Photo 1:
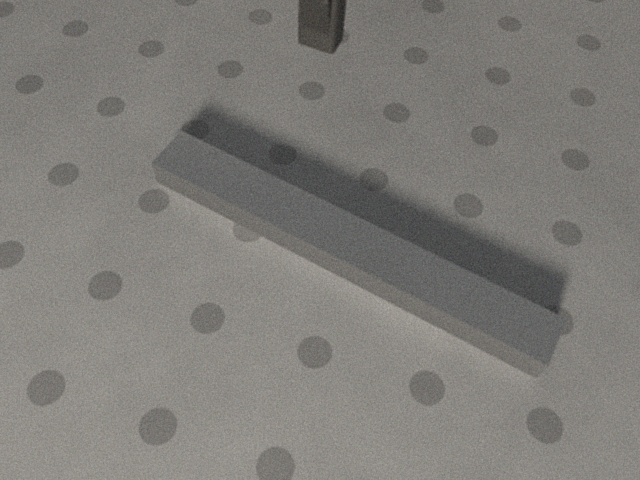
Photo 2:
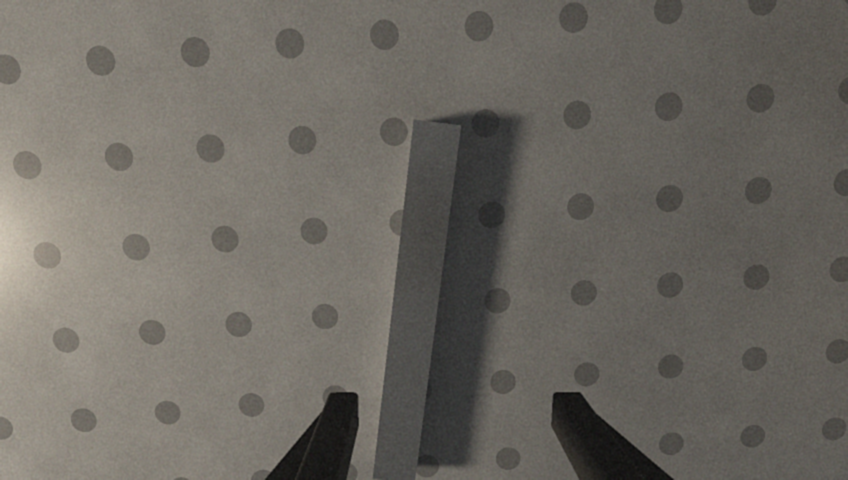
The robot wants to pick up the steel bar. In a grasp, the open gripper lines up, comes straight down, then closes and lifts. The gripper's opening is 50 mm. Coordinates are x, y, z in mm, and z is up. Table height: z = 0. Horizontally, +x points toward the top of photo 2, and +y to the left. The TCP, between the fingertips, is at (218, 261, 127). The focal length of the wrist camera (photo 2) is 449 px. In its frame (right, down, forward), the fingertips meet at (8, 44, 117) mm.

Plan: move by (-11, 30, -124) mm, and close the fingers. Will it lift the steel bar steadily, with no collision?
No

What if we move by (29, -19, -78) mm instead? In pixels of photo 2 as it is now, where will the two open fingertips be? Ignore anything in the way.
(426, 248) and (545, 248)

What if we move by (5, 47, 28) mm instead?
(93, 465) and (352, 464)

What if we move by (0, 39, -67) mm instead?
(282, 323) and (406, 324)

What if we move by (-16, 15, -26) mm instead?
(324, 413) and (479, 413)

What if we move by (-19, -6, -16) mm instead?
(386, 441) and (551, 441)

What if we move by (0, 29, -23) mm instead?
(273, 371) and (434, 371)

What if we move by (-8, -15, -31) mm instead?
(416, 384) and (566, 384)

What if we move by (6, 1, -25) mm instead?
(366, 349) and (526, 349)
